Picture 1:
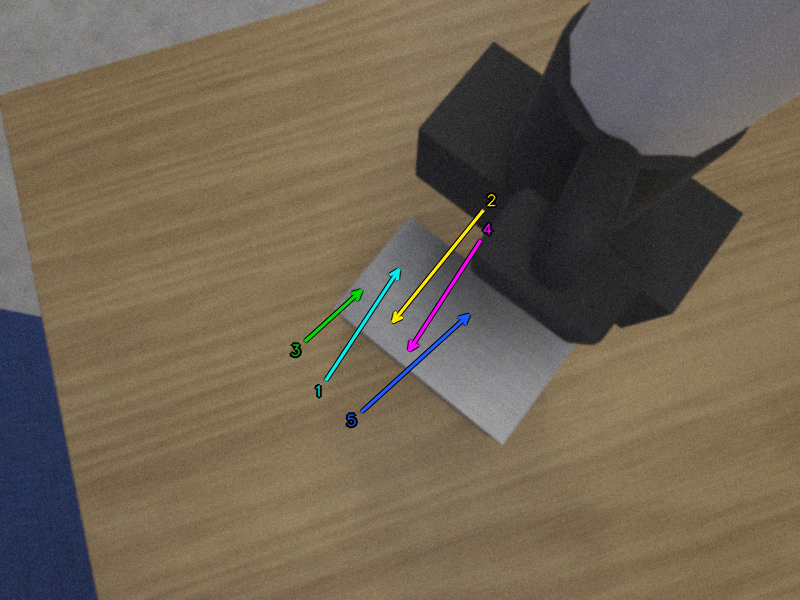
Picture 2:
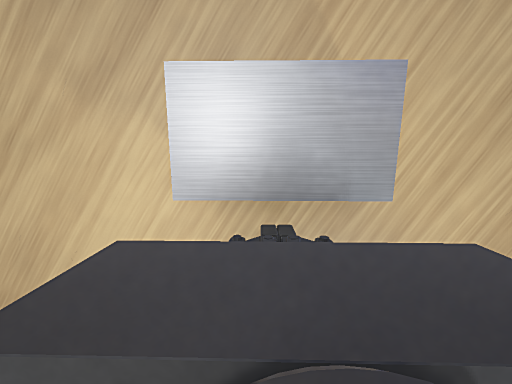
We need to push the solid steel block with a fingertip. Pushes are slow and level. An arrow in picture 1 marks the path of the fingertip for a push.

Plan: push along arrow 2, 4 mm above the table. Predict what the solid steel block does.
It slides, and turns counterclockwise by about 20° (seen from above).
